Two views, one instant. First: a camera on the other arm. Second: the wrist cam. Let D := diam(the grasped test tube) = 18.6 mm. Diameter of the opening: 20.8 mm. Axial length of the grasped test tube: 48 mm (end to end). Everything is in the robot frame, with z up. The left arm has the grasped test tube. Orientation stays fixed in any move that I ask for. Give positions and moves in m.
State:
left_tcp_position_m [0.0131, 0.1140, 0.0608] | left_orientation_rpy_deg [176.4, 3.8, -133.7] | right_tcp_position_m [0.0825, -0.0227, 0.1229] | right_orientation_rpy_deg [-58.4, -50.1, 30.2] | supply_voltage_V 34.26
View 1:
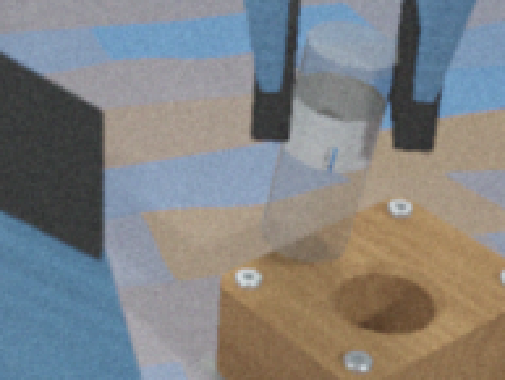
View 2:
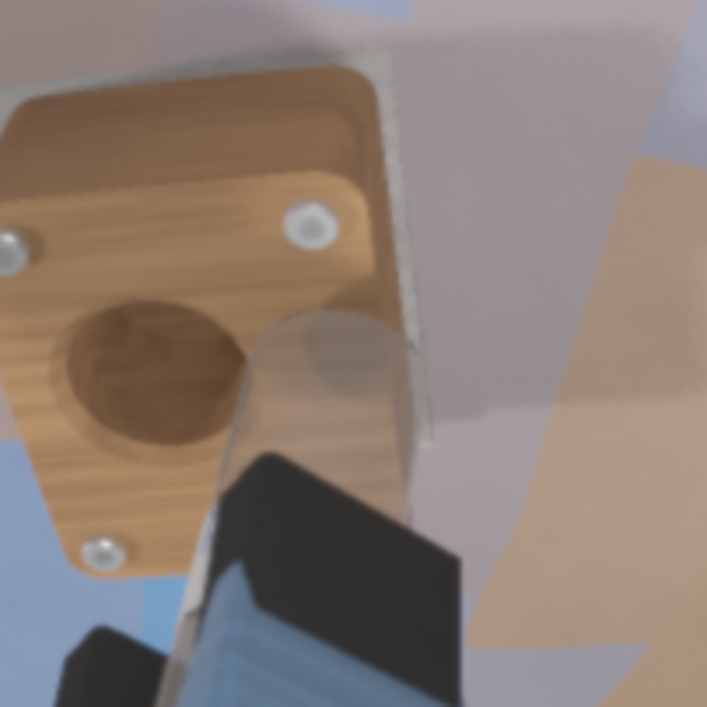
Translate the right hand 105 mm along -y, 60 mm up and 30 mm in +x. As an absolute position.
[0.1125, -0.1277, 0.1829]
